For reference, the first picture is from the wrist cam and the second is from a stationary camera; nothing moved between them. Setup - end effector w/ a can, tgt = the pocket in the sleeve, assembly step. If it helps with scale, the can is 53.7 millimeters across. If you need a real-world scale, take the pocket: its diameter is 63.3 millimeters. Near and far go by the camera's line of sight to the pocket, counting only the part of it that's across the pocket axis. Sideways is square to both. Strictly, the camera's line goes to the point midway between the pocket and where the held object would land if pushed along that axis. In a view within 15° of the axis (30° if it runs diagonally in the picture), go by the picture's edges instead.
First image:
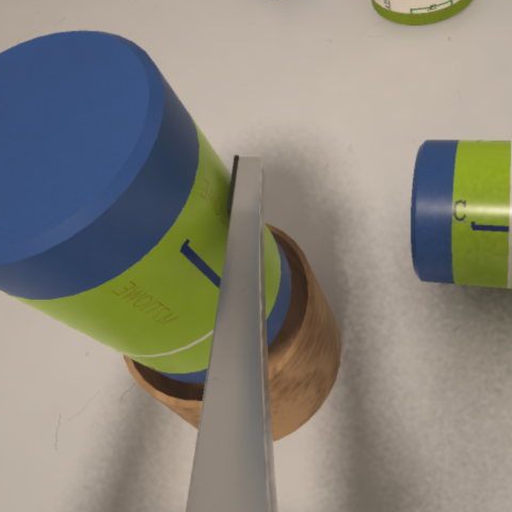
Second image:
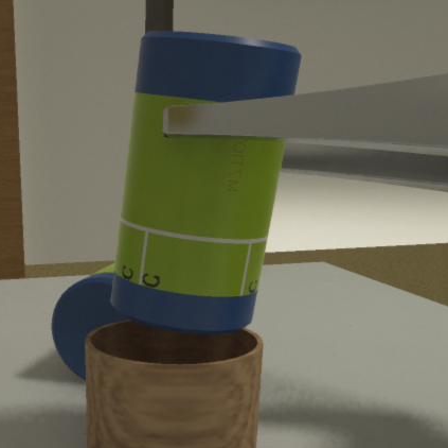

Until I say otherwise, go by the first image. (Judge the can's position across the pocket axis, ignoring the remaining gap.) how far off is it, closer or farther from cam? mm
closer, 3.2 mm
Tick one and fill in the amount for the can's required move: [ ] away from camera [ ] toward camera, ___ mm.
Away from camera, 3.2 mm
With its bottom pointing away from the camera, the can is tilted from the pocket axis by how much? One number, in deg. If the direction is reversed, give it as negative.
+5
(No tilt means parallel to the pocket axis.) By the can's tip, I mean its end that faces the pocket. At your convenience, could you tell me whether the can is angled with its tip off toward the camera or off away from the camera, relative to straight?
Away
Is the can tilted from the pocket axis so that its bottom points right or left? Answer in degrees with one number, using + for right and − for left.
+4
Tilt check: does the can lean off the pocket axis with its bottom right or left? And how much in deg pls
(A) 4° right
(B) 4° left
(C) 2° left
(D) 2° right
A
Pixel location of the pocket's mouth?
(216, 303)
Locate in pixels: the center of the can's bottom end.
(211, 296)
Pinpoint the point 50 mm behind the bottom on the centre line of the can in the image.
(137, 229)
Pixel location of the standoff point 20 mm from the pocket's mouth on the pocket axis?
(193, 275)
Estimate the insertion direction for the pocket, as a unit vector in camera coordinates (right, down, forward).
[0.20, 0.61, 0.76]
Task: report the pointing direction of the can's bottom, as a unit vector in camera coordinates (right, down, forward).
[0.20, 0.52, 0.83]
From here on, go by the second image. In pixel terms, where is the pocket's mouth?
(173, 339)
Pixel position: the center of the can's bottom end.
(180, 314)
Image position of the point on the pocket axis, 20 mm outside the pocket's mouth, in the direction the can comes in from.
(174, 287)
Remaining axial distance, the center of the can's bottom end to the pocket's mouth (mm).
9.2 mm
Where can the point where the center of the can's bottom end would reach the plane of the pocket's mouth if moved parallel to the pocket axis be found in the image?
(179, 337)
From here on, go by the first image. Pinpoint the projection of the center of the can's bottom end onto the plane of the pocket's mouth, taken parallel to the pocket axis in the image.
(221, 309)
